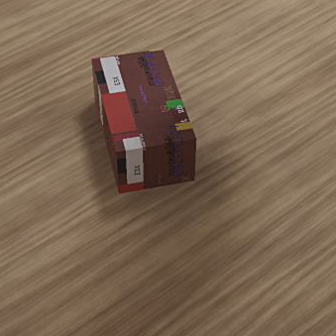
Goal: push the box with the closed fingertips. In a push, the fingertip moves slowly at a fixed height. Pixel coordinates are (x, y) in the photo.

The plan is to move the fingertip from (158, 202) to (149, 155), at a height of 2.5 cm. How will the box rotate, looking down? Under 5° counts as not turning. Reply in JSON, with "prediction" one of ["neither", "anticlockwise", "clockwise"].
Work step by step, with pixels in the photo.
In the photo, it goes mostly up.
The center of mass is at (141, 118).
The push's line passes through the center of mass.
Pushing up, through the center of mass, slides it with almost no turn.
Answer: {"prediction": "neither"}
